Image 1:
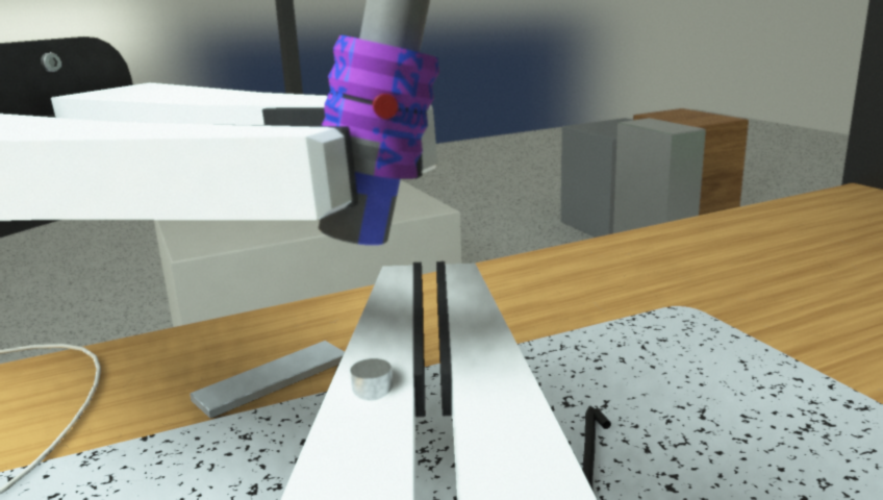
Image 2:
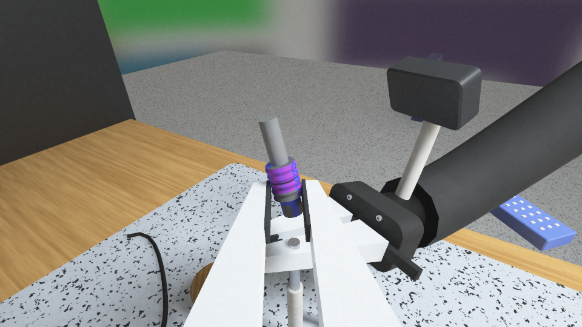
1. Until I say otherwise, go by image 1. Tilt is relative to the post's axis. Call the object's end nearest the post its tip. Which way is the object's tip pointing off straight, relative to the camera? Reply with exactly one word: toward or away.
toward

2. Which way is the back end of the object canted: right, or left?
It's canted right.

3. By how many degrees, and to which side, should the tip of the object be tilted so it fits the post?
15° to the right

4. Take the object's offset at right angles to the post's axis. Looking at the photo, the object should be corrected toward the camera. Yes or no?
Yes

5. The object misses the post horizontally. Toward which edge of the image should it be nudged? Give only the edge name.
right

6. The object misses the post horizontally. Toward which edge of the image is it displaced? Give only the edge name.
left
